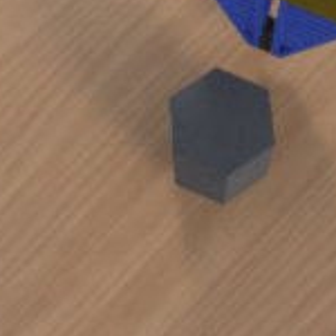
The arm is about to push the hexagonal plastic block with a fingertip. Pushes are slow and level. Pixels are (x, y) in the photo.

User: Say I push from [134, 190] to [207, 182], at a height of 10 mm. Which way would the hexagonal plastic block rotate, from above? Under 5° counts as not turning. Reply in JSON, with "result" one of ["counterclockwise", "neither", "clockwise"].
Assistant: {"result": "counterclockwise"}

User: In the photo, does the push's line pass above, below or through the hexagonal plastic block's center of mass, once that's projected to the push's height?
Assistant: Below it

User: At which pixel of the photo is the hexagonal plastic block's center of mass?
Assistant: [219, 138]
